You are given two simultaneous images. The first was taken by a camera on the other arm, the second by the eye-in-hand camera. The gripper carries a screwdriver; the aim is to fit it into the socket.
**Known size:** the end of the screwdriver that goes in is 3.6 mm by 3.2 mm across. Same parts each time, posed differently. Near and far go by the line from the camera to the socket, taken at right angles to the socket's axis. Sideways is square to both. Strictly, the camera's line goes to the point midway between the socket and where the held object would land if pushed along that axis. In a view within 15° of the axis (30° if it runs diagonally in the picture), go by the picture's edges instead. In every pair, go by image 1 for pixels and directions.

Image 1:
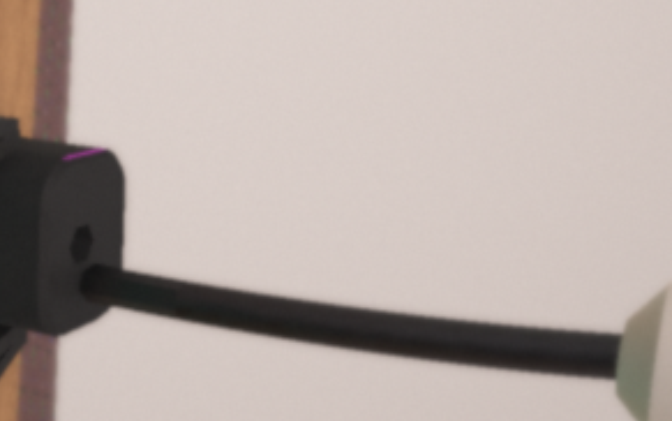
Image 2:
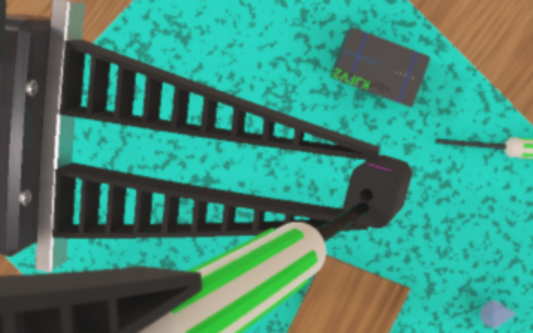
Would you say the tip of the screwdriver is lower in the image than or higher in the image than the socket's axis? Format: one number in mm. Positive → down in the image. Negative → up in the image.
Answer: +3
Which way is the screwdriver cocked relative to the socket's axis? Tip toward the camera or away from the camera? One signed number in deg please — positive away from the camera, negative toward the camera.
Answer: +2
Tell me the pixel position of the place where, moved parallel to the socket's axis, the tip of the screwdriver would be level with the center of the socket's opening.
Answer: (82,280)
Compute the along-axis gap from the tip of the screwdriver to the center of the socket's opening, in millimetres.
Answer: 1 mm

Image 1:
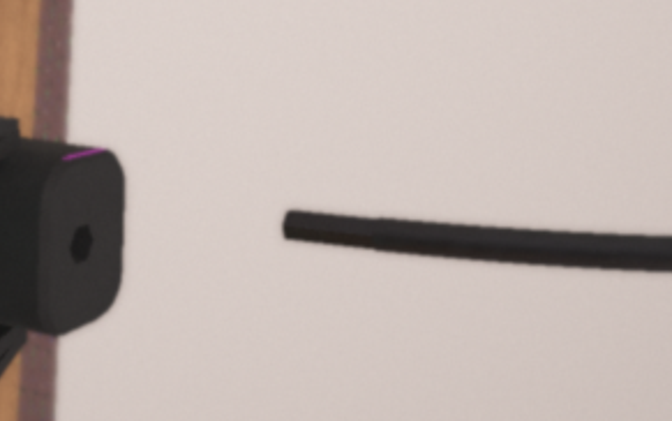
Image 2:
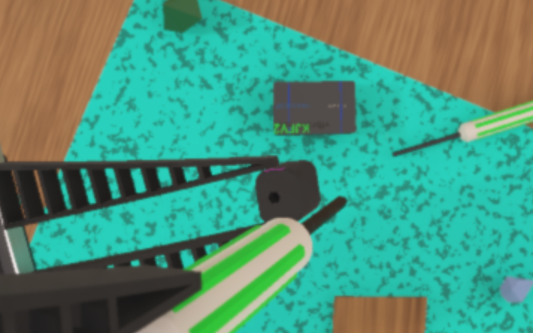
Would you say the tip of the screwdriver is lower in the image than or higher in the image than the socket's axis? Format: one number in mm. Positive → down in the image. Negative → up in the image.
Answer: -5
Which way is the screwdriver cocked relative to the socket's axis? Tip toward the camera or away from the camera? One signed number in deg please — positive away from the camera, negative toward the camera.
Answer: 0
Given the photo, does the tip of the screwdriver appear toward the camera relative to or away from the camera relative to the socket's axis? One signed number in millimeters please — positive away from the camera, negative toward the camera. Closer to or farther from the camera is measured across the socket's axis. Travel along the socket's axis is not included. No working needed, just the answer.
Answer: +23
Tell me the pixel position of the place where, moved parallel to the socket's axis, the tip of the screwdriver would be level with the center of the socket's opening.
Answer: (198,212)
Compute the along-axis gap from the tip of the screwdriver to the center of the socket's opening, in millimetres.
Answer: 10 mm

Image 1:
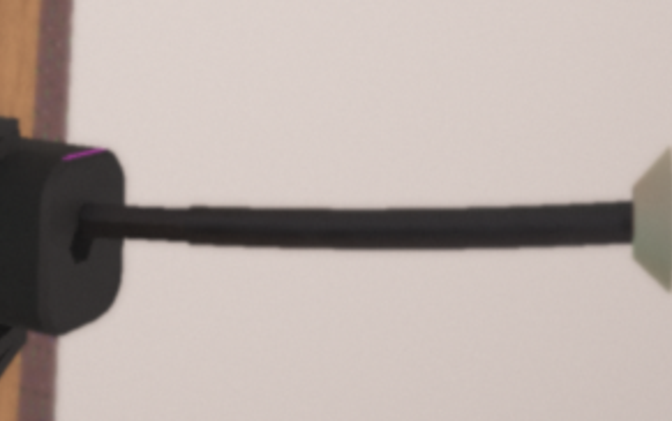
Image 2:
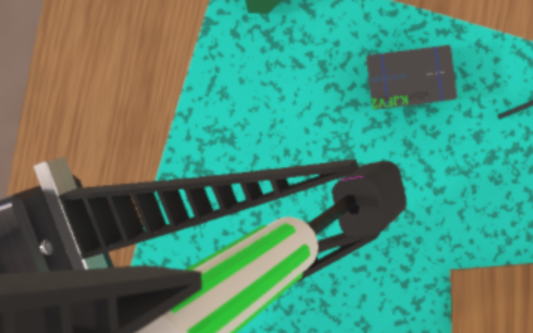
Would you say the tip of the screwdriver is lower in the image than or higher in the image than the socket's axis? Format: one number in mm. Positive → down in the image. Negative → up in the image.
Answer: -2
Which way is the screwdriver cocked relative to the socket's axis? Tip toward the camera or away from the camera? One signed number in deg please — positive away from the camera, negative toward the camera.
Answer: -7
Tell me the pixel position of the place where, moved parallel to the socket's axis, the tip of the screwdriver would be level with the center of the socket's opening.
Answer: (82,219)
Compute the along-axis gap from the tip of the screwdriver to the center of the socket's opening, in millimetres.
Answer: 0 mm

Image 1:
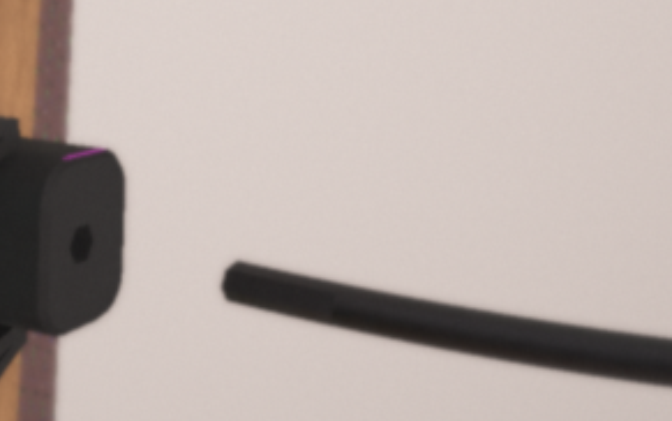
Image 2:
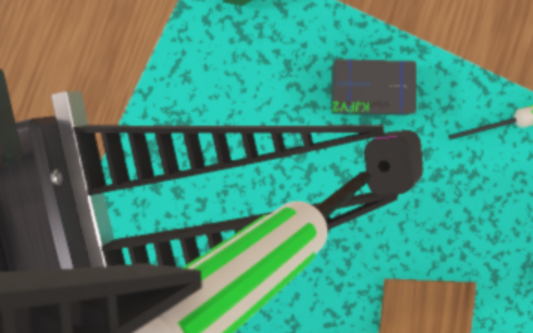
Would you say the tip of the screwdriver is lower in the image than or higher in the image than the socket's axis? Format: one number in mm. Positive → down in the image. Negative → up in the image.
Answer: +1
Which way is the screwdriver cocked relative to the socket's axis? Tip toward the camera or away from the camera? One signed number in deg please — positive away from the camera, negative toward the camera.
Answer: +2
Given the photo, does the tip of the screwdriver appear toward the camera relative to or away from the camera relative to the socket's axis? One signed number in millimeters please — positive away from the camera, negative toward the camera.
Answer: -2
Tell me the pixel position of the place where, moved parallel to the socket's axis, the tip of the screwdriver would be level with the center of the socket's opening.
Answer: (69,251)
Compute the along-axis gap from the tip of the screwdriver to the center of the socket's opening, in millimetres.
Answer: 16 mm

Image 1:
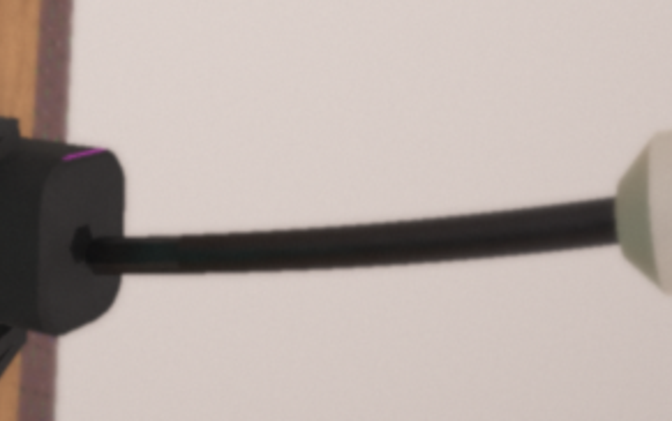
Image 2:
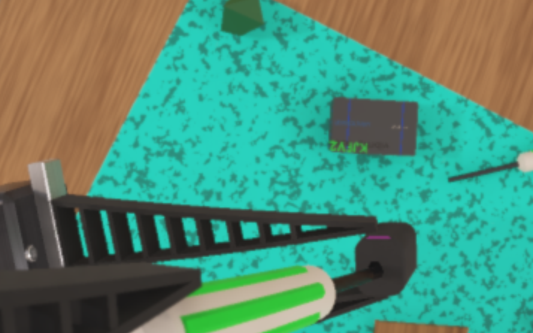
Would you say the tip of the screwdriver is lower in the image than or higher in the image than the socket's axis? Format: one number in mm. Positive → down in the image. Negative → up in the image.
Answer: +1
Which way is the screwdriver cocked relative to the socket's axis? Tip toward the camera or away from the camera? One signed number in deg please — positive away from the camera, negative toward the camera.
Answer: +7
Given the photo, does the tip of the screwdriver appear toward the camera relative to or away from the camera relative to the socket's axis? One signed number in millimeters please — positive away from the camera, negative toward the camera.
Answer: +1
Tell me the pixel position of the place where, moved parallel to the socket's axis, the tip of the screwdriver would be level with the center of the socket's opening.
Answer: (87,254)
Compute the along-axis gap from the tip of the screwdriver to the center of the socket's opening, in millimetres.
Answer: 1 mm

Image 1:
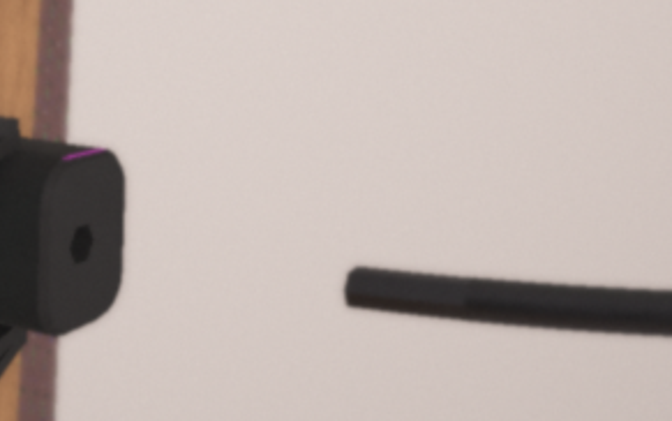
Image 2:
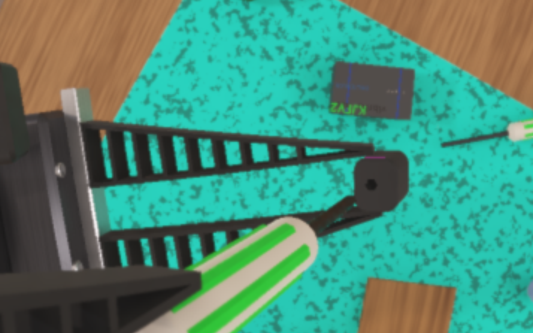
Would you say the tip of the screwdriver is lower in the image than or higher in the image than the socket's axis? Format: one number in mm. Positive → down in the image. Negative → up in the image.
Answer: 0
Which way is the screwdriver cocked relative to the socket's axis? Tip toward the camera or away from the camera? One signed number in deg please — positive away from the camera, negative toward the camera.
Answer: 0
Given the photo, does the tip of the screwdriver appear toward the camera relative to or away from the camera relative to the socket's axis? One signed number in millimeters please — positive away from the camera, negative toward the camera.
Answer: 0
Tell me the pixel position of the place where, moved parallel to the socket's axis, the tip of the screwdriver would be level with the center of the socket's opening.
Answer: (81,244)
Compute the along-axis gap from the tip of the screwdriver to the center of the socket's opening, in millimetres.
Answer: 25 mm
